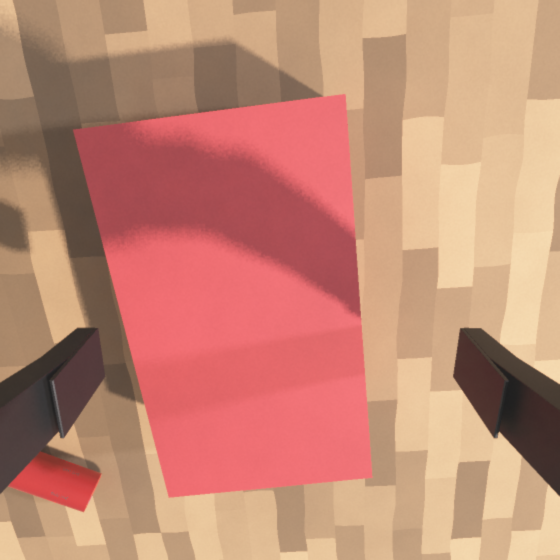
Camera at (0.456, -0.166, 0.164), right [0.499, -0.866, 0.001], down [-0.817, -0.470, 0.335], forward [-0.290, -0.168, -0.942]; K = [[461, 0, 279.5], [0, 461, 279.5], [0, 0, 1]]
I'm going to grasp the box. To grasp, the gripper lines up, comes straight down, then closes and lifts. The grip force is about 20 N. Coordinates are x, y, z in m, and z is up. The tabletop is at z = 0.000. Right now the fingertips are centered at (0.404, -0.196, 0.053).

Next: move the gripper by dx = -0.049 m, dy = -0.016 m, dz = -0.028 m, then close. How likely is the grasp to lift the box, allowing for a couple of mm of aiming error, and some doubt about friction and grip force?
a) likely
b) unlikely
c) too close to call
a
